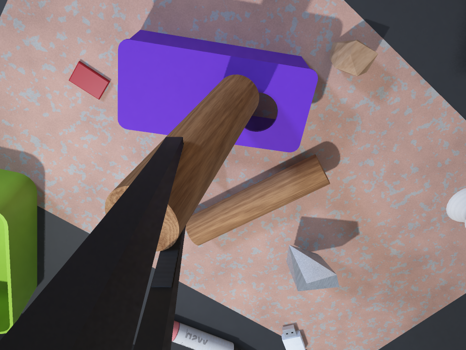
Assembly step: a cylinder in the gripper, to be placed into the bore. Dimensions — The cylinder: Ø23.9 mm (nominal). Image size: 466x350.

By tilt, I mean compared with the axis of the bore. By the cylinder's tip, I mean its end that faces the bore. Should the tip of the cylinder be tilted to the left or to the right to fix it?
The tip should be tilted to the left.
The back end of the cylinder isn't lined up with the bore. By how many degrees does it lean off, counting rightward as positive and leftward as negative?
-16°
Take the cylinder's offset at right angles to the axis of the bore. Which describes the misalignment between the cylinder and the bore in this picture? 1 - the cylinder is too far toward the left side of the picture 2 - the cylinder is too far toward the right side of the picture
1
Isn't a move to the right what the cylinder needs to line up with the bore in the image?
Yes
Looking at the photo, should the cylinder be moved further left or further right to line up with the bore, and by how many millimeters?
Further right, 9.9 mm
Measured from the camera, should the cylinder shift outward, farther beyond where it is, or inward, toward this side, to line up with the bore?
Outward
